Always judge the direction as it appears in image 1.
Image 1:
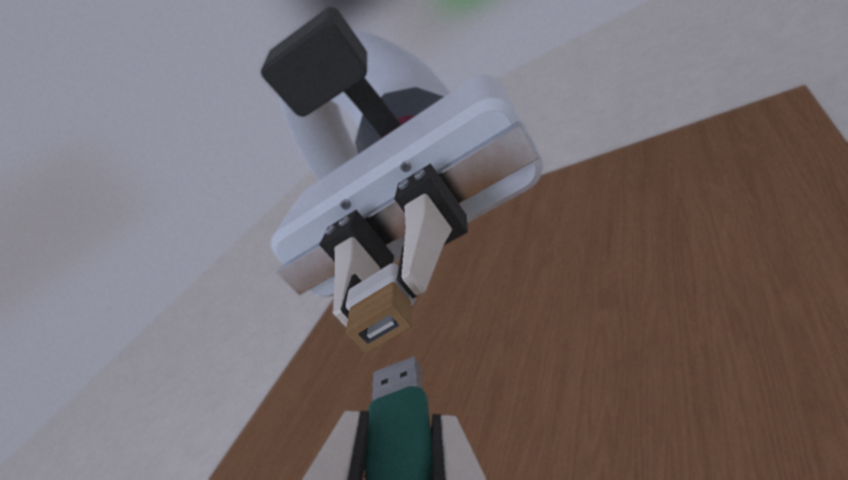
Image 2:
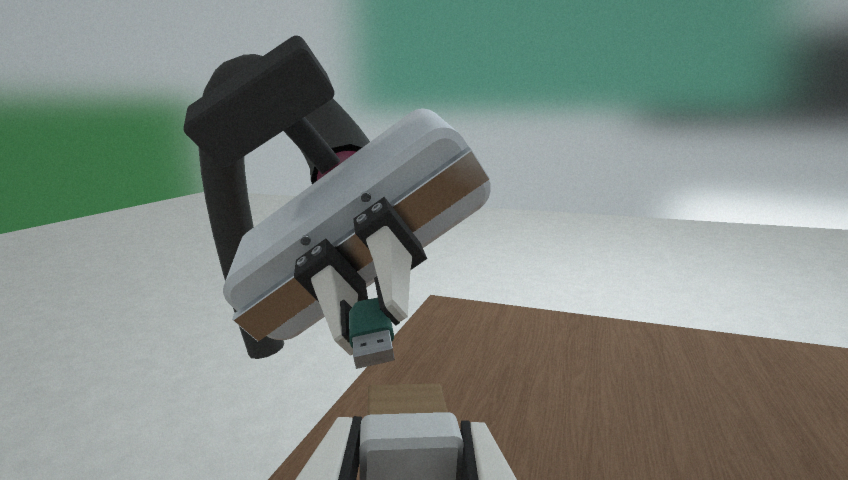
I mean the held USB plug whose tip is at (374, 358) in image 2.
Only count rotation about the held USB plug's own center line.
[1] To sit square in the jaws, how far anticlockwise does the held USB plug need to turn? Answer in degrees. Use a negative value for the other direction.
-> -26
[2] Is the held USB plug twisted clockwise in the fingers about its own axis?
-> No
